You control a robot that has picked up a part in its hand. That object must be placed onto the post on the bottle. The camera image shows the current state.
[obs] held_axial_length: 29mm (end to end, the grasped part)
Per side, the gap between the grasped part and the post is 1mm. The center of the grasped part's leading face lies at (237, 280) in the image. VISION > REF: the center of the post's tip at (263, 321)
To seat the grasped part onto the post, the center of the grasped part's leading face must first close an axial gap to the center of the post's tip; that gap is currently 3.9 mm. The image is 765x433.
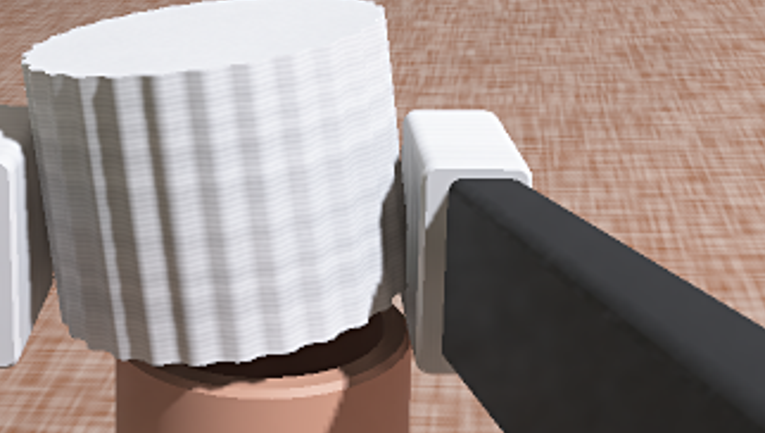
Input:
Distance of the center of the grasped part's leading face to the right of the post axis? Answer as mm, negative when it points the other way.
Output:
-3.0

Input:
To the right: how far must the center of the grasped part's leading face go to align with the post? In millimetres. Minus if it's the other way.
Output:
+3.0

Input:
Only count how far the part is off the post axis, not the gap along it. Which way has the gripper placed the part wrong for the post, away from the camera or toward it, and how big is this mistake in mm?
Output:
Away from the camera, 2.0 mm.

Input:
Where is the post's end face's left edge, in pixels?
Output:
(121, 320)

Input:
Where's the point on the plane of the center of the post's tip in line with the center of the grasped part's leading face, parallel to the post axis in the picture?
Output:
(236, 313)

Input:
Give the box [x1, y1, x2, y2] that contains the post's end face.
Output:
[120, 267, 405, 389]

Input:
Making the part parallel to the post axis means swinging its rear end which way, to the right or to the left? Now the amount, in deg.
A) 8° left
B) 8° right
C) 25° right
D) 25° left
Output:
B

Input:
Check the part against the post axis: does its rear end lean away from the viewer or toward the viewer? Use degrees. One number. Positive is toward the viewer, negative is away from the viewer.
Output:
0

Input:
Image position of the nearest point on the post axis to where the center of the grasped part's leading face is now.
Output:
(263, 287)

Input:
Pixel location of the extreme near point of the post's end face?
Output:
(264, 389)
